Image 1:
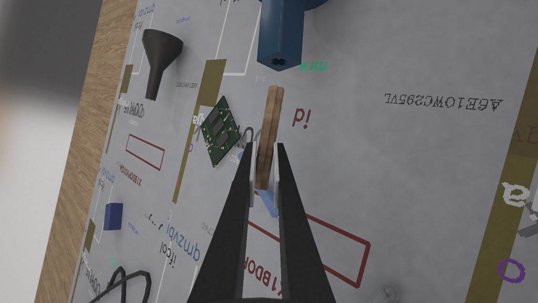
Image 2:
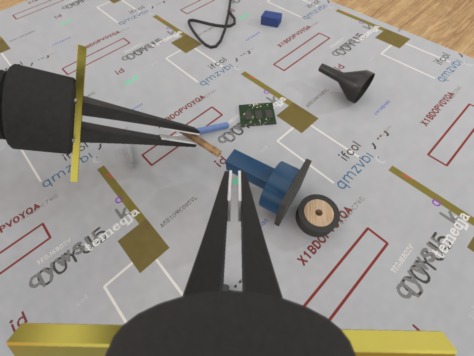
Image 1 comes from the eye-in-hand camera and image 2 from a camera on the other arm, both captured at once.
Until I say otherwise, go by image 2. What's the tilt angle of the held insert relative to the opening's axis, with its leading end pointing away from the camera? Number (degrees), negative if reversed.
1
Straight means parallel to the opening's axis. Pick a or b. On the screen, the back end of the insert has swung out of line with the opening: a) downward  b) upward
b
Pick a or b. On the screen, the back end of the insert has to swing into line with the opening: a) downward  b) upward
a
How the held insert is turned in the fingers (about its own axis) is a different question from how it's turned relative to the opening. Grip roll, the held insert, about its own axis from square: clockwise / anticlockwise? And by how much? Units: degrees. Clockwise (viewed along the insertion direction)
Can't tell exactly from this view: somewhere between 12° anticlockwise and 44° anticlockwise. A closer look or another angle would help.
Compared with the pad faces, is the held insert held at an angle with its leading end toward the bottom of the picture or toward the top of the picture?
down
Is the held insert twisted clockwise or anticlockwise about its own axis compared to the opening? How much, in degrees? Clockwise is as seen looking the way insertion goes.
Can't tell exactly from this view: probably between 47° clockwise and 16° clockwise. I'd look again from closer, or from another side.
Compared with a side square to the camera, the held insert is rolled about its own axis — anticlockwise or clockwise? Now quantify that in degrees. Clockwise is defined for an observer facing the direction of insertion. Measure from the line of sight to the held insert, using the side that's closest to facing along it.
Hard to tell from this view: somewhere between 10° clockwise and 52° anticlockwise. A closer look or another angle would help.
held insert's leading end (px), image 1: (276, 87)
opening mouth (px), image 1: (278, 62)
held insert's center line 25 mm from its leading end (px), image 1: (269, 131)
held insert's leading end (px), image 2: (219, 154)
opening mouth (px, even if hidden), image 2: (230, 159)
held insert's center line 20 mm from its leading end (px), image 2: (205, 145)
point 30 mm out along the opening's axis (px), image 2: (207, 148)
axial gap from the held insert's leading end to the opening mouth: 14.5 mm
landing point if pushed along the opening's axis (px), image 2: (230, 159)
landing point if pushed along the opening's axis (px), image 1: (278, 62)
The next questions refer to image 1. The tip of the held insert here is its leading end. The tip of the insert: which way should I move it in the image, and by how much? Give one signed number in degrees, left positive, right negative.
5°
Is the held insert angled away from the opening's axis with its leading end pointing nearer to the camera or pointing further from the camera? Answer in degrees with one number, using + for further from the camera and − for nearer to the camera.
-1
